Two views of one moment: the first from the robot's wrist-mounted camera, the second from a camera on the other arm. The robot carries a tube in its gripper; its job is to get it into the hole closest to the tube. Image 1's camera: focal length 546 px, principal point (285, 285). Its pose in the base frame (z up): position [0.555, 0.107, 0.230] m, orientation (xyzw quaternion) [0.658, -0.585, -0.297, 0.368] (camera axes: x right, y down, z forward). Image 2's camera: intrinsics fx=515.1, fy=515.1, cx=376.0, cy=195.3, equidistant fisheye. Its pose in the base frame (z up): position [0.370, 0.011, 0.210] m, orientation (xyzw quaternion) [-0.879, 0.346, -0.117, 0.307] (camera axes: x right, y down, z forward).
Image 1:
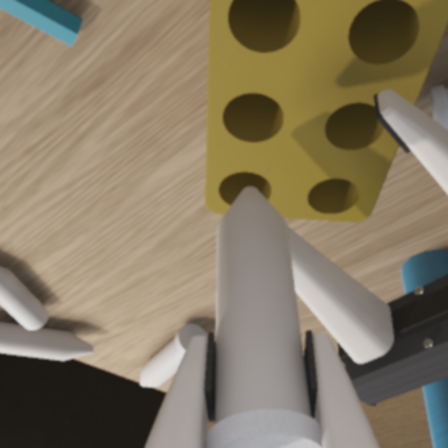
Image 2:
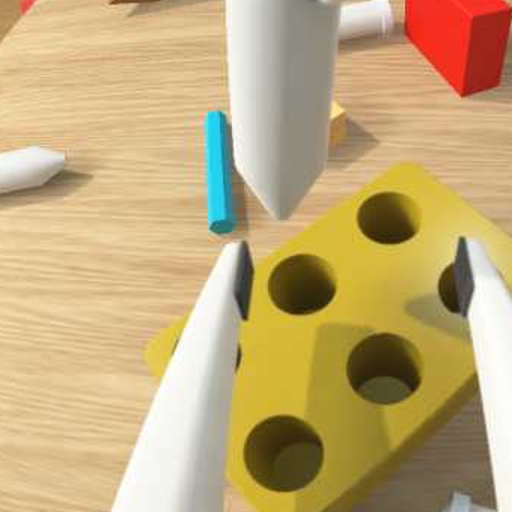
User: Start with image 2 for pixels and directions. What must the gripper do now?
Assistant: Tilt the tube's back end 9 deg left and 3 deg towards the camera, pivoting on its leading end. Move the tube 0.8 mm right and 1.2 mm towards the camera. Then guide it straight in.
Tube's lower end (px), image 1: (250, 193)
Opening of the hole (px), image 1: (253, 118)
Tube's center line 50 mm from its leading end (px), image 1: (256, 294)
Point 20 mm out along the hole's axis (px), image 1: (253, 153)
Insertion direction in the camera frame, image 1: [-0.04, -0.83, 0.55]
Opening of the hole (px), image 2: (302, 283)
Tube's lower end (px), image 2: (281, 212)
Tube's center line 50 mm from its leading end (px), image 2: (282, 62)
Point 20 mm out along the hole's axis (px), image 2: (294, 253)
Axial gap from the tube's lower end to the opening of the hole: 40.5 mm
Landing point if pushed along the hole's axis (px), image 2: (299, 281)
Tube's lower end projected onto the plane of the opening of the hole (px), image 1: (249, 118)

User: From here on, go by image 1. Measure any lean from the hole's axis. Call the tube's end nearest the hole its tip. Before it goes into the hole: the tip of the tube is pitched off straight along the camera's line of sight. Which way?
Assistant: Away from the lens
